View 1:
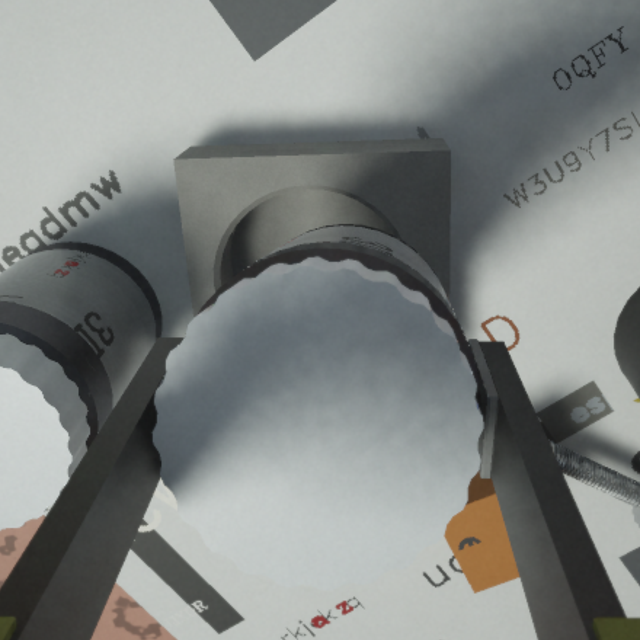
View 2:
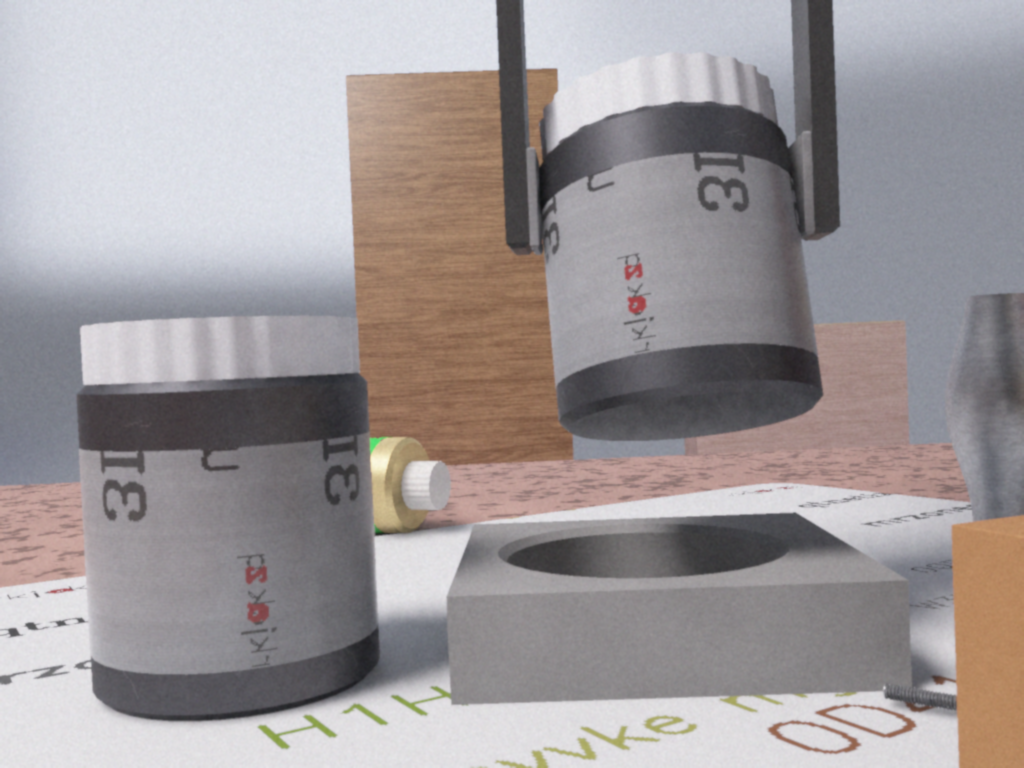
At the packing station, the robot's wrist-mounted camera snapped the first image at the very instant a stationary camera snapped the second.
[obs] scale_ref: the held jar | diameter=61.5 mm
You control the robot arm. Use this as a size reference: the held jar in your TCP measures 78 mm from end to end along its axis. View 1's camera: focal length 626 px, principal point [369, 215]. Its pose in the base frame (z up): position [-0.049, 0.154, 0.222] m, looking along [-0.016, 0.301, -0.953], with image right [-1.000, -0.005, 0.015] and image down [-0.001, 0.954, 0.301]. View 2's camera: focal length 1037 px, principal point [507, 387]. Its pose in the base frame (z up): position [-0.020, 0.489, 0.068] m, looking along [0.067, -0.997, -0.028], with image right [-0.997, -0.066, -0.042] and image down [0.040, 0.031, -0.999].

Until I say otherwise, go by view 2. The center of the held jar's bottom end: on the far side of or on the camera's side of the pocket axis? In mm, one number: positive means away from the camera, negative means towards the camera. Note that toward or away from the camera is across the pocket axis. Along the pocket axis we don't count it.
0

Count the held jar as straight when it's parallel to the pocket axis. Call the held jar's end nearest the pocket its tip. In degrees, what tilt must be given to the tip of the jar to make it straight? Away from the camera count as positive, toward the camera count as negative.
+14°

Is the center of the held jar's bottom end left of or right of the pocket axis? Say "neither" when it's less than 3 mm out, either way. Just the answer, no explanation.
right

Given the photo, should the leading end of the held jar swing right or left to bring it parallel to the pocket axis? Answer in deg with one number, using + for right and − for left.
-4

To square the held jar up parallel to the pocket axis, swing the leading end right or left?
left
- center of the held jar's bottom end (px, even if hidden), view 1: [347, 325]
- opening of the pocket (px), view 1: [312, 280]
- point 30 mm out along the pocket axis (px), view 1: [305, 320]
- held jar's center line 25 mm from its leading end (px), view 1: [340, 347]
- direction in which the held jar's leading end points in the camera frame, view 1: [0.03, -0.06, 1.00]
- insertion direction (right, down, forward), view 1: [-0.01, -0.30, 0.95]
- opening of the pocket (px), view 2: [641, 547]
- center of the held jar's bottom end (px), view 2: [689, 418]
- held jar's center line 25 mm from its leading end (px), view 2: [678, 317]
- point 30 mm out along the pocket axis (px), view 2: [636, 421]
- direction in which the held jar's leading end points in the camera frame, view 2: [0.07, 0.97, -0.22]
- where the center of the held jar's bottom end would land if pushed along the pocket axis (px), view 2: [694, 546]
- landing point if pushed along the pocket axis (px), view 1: [348, 284]
